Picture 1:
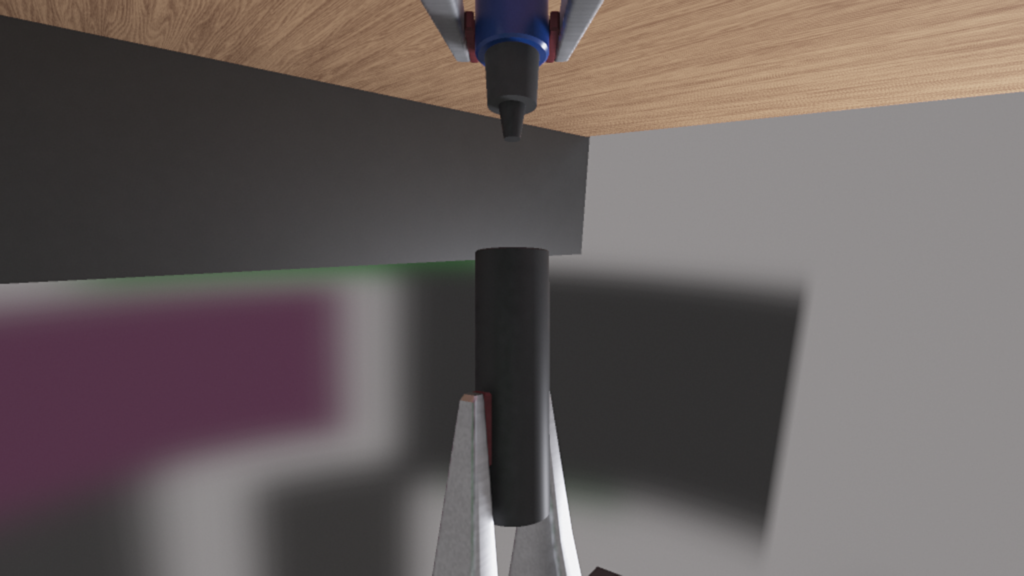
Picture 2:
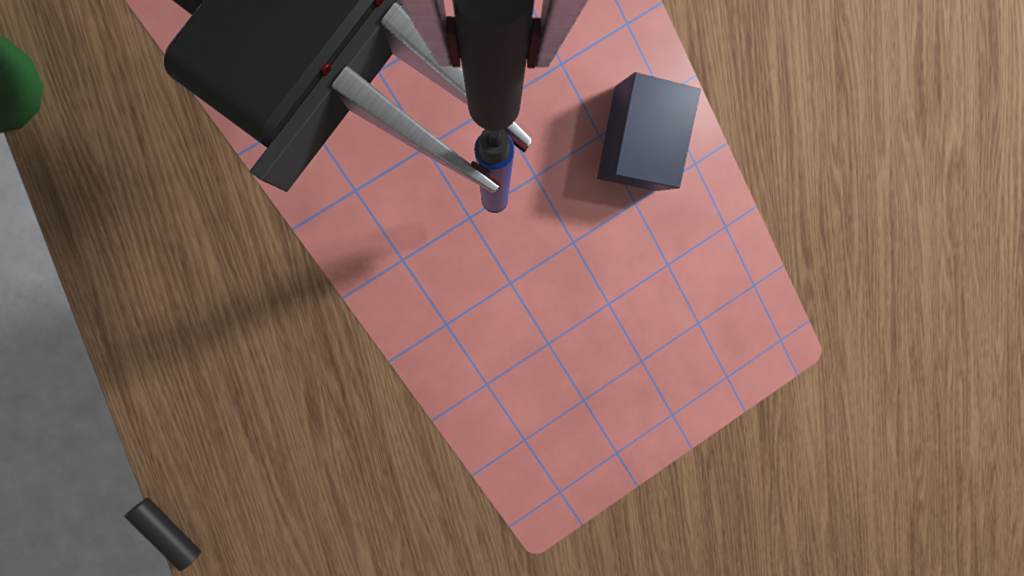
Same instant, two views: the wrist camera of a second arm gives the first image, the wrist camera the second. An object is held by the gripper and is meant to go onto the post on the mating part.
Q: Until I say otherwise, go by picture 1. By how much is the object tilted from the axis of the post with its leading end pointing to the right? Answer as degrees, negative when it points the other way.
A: 0.0

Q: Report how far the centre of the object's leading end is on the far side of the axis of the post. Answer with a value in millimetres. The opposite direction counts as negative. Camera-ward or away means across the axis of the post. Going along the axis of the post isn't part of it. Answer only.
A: 0.0
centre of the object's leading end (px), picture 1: (512, 251)
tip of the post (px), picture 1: (512, 139)
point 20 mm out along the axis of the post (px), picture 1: (512, 227)
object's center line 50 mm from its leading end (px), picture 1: (512, 477)
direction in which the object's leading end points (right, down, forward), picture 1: [0.00, -1.00, 0.03]
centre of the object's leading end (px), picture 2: (494, 105)
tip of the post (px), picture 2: (494, 132)
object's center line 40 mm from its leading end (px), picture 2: (493, 33)
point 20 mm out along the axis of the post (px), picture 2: (494, 111)
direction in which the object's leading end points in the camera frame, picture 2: [-0.04, 0.01, 1.00]
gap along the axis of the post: 25.3 mm
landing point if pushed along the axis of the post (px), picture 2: (494, 132)
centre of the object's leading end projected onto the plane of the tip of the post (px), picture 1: (512, 139)
